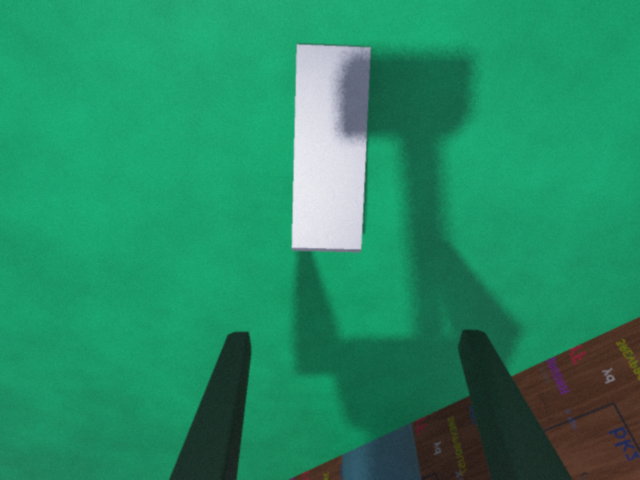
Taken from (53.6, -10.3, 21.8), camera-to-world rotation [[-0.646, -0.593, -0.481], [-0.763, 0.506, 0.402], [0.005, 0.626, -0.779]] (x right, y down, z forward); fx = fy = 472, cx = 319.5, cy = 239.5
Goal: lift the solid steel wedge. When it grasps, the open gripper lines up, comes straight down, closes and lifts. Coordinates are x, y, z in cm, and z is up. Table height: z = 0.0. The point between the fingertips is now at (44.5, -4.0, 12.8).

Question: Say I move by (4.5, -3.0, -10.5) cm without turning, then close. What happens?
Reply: The fingers miss it, and close on air.

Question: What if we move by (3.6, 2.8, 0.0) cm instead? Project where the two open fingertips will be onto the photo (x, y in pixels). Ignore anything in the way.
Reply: (87, 319) and (307, 317)

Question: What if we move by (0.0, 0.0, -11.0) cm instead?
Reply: (275, 157) and (405, 156)

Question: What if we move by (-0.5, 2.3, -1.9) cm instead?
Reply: (220, 330) and (397, 328)

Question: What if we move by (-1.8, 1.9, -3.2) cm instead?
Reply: (259, 317) and (421, 315)
